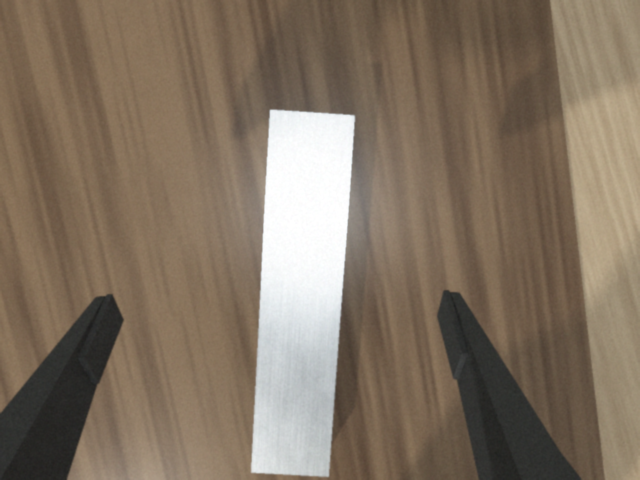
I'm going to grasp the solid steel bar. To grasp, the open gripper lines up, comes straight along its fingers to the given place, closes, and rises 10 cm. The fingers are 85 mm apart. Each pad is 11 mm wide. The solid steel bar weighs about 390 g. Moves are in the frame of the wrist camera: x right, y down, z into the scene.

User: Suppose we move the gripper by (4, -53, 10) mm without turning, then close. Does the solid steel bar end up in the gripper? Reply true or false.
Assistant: false
